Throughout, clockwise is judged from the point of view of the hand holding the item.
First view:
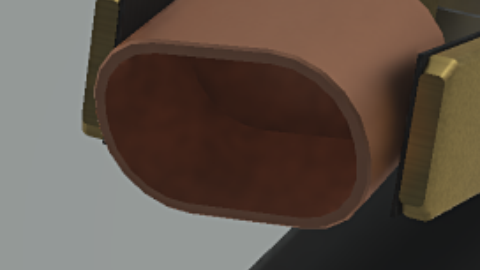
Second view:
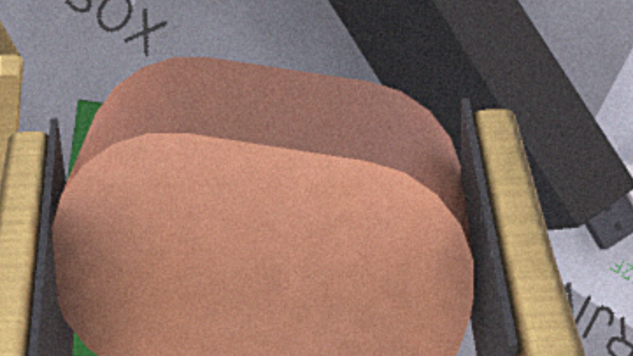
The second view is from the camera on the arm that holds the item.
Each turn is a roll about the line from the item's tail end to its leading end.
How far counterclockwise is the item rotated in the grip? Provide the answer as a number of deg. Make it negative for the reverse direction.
-11
